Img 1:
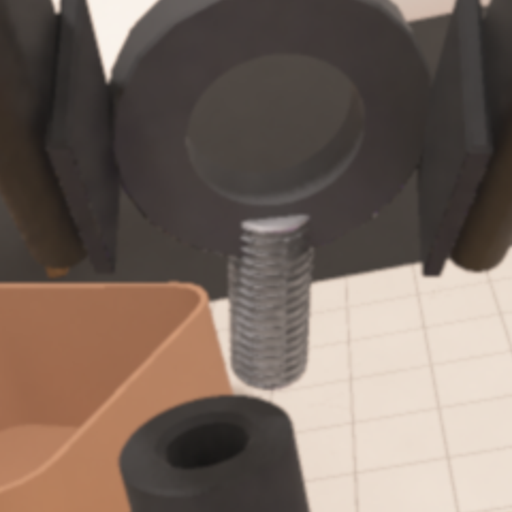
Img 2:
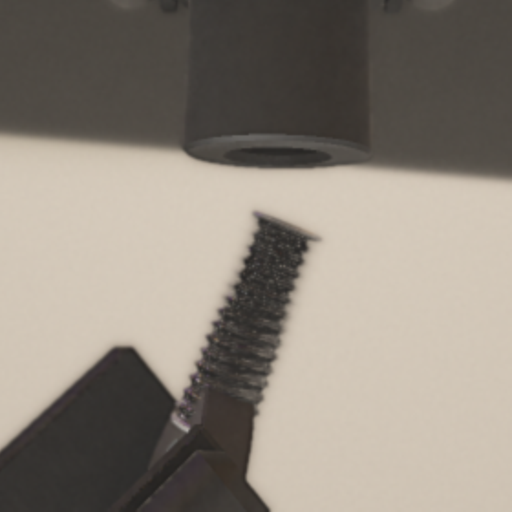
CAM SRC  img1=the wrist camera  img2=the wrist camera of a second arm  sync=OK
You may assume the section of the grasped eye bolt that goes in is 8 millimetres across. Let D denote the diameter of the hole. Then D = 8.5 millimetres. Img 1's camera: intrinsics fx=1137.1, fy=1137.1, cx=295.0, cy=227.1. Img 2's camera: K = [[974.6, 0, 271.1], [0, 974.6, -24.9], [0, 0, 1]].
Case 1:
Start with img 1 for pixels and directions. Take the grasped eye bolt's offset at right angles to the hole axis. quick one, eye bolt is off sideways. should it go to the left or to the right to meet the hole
to the left

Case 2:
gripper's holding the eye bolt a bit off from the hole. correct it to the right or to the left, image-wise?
to the left

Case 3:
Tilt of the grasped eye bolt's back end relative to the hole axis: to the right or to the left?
right

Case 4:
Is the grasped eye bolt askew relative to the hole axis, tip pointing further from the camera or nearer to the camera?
further
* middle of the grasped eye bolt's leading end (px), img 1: [268, 363]
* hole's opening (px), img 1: [205, 439]
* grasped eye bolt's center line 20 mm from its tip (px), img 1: [270, 204]
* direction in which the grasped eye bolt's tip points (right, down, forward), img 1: [-0.02, 0.78, 0.63]
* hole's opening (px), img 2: [277, 156]
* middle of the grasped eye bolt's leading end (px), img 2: [288, 222]
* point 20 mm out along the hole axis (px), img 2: [273, 393]
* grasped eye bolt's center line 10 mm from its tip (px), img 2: [250, 323]
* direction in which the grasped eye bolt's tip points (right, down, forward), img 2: [0.36, -0.90, 0.25]
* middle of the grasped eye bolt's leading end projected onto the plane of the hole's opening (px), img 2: [288, 170]
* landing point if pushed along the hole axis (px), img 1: [277, 407]

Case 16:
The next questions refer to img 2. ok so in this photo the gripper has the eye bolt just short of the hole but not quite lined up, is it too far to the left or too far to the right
too far to the right

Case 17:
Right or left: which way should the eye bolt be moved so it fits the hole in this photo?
left
